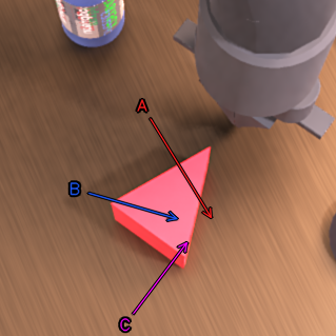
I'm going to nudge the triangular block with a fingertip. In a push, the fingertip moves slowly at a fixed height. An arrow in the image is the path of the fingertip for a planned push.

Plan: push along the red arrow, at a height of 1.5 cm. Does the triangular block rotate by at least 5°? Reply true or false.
true
